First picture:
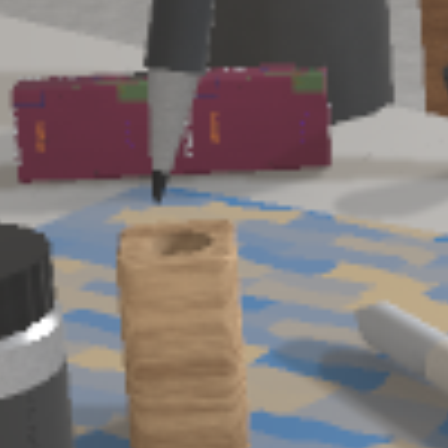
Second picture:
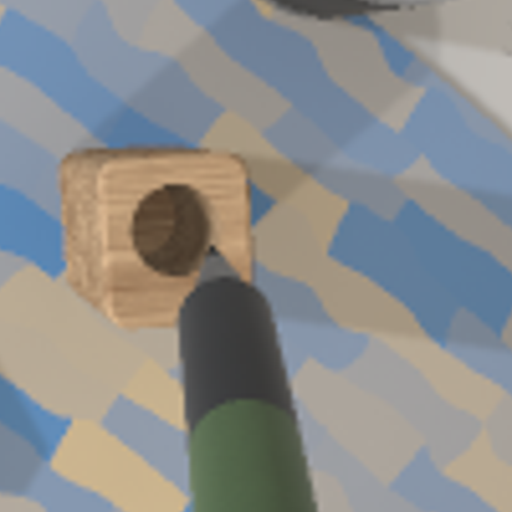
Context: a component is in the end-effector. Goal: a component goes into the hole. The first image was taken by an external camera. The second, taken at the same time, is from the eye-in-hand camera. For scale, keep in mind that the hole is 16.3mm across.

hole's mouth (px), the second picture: (177, 230)

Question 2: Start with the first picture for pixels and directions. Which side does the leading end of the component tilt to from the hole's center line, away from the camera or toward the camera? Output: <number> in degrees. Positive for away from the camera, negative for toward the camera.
-14
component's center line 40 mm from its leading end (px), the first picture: (179, 30)
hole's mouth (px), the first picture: (177, 242)

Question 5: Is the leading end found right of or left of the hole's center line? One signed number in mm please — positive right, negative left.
-4.0
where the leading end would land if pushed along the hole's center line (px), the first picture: (159, 240)
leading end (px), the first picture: (156, 204)
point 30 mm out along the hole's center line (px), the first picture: (167, 115)
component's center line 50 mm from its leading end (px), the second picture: (234, 379)

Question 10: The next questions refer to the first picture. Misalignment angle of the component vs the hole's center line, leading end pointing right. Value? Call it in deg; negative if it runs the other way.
-12

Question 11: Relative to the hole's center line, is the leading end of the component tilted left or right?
left

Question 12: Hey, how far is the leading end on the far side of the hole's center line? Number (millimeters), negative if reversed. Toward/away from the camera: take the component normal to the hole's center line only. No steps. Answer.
3.1
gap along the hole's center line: 8.6 mm
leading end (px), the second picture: (213, 250)
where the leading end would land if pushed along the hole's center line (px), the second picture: (200, 245)
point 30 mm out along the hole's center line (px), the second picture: (221, 246)

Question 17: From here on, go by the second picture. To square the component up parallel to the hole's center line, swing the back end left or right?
right

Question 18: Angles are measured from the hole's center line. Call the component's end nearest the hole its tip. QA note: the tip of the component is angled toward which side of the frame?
Right
